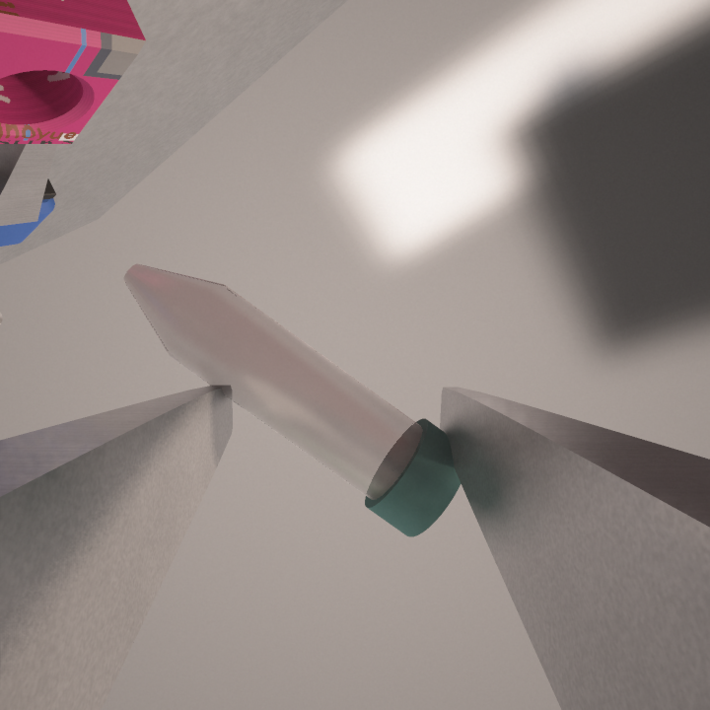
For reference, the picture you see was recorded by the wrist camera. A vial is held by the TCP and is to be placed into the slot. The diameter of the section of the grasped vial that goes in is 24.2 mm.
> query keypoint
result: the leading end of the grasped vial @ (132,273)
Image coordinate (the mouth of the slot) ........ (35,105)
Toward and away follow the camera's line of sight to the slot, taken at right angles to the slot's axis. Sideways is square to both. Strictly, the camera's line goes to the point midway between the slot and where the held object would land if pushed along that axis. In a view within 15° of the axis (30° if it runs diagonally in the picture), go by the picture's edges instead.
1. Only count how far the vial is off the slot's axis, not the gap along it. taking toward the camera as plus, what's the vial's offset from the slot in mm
+2 mm
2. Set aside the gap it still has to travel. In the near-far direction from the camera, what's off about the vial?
It's too near the camera.
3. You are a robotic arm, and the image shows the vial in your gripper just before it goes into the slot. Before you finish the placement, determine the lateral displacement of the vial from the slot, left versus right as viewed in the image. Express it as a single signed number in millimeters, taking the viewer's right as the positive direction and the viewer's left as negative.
+3 mm
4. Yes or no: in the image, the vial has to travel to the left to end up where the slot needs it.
Yes
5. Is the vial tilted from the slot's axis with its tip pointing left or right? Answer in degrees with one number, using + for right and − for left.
-27
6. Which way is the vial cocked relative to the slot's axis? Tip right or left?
left
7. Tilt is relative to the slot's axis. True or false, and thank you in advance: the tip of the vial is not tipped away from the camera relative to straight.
False
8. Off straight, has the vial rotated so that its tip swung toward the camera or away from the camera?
Away from the camera
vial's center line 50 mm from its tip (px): (283,381)
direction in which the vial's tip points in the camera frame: [-0.81, -0.59, -0.04]
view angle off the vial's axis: 67°
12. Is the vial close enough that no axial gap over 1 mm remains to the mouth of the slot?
no
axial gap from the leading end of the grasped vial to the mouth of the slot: 48 mm
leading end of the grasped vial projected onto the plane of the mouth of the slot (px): (44,98)
